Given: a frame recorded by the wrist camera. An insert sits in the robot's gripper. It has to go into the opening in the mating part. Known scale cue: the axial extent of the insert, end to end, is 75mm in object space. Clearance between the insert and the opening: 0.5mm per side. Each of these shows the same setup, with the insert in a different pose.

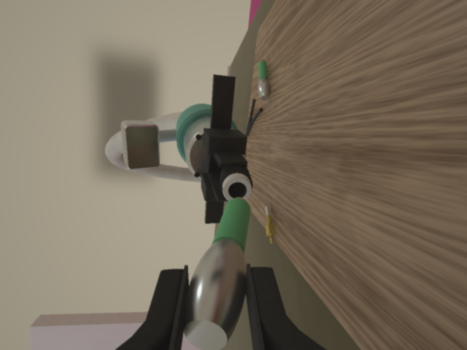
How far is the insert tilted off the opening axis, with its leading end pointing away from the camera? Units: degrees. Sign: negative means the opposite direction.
3
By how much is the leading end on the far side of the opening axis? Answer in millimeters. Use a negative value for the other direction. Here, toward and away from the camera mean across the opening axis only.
2.4
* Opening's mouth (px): [237, 190]

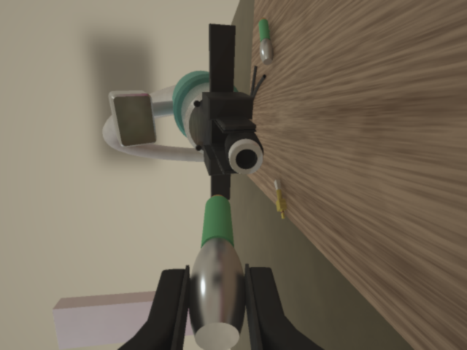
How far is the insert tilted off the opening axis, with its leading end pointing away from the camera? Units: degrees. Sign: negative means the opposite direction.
5
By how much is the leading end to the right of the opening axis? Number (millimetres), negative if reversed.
-18.6
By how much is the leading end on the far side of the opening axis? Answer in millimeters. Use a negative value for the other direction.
23.7
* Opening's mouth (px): [246, 159]
